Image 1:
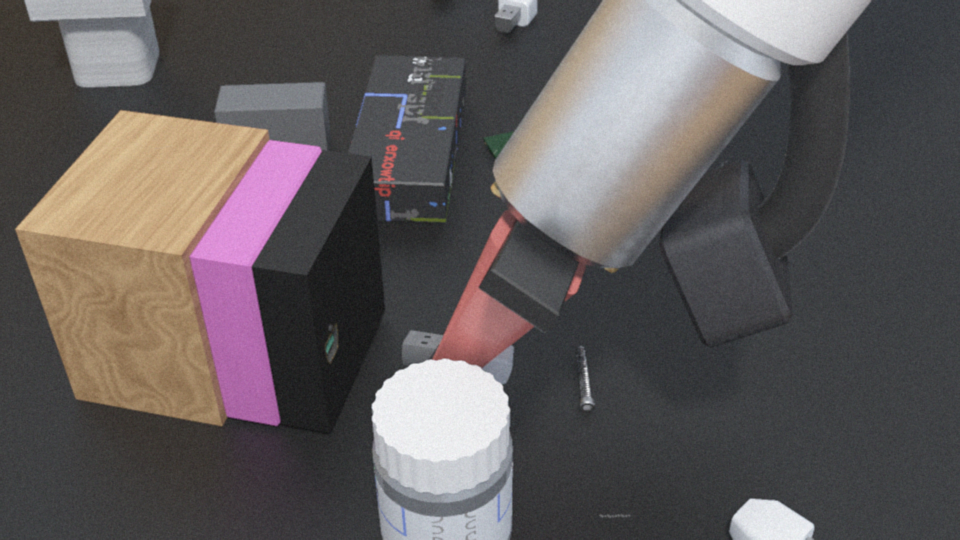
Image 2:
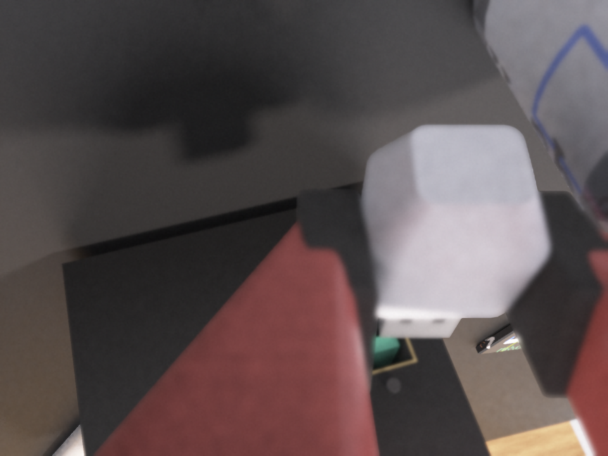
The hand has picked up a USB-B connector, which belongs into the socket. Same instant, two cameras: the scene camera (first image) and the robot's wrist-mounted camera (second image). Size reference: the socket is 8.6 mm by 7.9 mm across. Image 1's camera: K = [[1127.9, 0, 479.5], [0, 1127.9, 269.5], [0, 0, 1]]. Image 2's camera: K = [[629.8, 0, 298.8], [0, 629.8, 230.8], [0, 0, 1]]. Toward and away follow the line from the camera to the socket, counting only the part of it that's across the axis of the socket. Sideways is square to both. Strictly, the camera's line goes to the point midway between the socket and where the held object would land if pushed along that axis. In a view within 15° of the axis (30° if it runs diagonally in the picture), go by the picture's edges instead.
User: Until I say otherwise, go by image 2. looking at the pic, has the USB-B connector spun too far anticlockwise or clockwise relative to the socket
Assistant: clockwise

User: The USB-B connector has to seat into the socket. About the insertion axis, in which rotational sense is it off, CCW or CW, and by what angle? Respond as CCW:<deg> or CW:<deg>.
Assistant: CW:16

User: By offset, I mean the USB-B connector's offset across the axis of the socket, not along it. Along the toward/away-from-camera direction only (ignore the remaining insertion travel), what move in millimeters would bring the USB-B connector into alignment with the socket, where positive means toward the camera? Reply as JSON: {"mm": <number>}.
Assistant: {"mm": -2.8}

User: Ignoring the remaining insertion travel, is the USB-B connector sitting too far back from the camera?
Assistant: No.

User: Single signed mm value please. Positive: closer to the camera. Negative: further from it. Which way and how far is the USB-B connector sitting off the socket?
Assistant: 2.8

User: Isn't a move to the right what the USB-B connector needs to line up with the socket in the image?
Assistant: No
